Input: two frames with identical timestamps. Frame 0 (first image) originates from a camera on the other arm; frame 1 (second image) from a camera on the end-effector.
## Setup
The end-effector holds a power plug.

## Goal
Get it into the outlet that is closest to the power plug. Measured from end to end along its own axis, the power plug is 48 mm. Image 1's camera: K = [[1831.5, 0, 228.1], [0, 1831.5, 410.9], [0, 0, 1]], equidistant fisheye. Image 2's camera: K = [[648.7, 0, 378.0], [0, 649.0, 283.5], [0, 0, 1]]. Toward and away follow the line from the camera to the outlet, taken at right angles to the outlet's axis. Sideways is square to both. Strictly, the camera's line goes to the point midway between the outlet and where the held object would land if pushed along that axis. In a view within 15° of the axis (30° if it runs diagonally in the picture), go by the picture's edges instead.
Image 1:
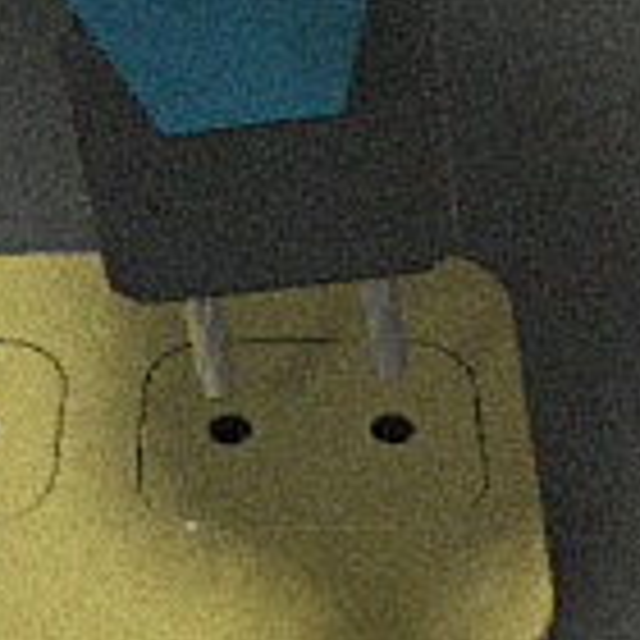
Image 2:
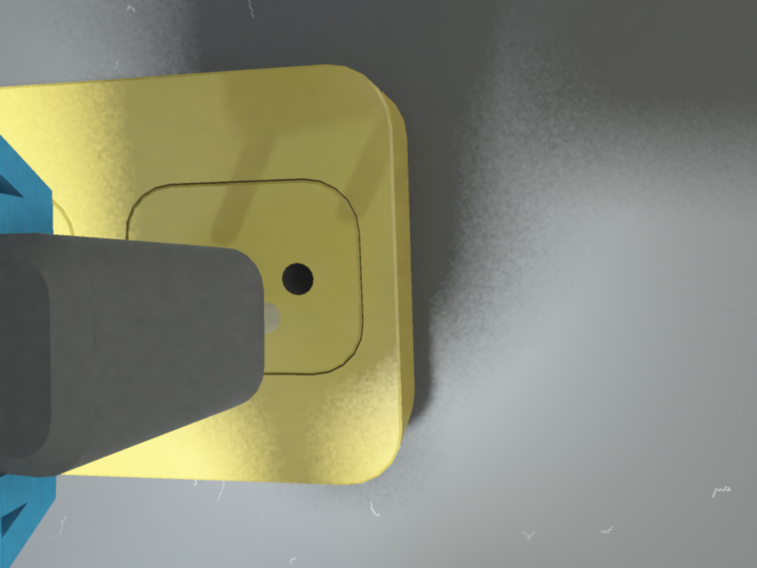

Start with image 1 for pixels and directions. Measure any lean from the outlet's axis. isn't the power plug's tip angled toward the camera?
yes

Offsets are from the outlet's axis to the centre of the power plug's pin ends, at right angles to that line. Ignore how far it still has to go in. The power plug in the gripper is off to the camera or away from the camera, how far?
To the camera, 3.9 mm.

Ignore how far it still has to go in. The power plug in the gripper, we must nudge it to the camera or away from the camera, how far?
Away from the camera, 3.9 mm.
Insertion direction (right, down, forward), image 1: [0.02, 0.72, 0.69]

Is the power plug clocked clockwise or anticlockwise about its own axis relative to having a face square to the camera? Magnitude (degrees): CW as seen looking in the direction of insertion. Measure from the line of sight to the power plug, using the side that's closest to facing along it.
Clockwise, 5°

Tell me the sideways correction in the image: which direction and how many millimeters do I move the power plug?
Right, 0.9 mm

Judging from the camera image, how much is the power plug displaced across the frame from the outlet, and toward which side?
0.9 mm toward the left
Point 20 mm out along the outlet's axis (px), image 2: (188, 300)
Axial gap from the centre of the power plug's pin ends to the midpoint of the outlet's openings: 11.2 mm
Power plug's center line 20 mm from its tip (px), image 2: (120, 326)
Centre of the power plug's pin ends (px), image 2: (210, 316)

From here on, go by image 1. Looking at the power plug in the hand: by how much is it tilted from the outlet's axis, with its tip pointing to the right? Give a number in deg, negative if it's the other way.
8
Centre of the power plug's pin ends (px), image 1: (304, 381)
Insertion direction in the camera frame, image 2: [0.16, -0.15, 0.98]
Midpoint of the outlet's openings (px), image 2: (242, 279)
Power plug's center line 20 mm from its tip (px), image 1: (280, 227)
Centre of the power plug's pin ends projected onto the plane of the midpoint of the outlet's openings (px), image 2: (238, 303)
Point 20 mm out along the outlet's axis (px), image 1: (313, 298)
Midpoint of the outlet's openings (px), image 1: (311, 429)
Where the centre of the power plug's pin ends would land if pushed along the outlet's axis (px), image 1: (303, 452)
